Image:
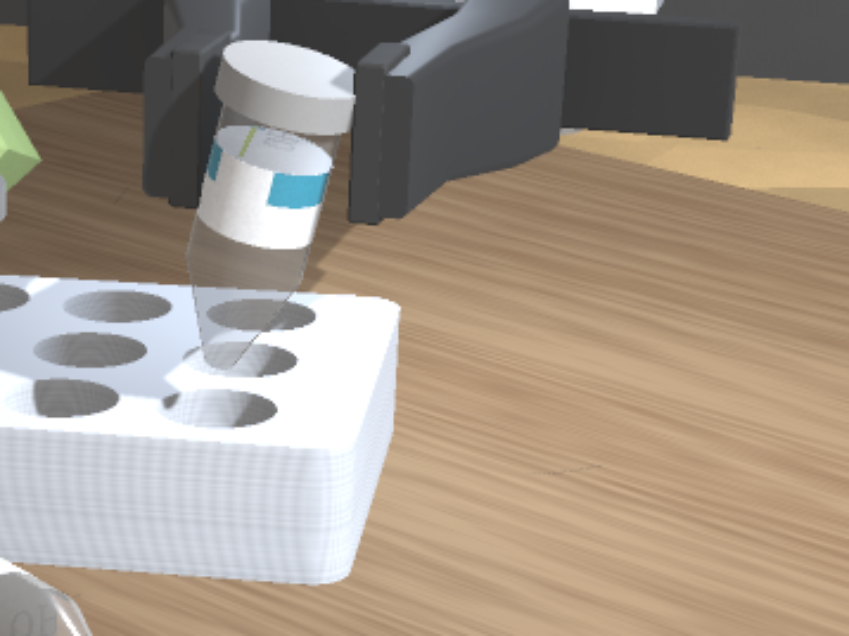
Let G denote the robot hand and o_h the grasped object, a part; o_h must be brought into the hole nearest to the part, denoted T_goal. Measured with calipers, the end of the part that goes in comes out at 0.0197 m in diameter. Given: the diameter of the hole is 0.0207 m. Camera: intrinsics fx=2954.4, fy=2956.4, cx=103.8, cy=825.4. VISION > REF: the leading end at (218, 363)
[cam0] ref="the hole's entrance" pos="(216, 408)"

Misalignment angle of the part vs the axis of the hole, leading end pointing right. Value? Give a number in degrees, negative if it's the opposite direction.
-12
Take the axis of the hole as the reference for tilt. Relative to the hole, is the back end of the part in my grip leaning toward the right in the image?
Yes
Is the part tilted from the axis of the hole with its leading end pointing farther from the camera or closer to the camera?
Farther
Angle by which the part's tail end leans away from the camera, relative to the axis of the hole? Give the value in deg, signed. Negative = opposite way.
-6
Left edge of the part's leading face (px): (204, 359)
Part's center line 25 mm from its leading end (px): (254, 226)
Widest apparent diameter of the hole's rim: 121 px
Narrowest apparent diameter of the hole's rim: 39 px
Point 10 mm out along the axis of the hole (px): (218, 351)
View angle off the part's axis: 66 degrees
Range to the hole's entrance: 50.9 cm
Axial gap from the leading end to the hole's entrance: 8.1 mm
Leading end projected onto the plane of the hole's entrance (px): (217, 408)
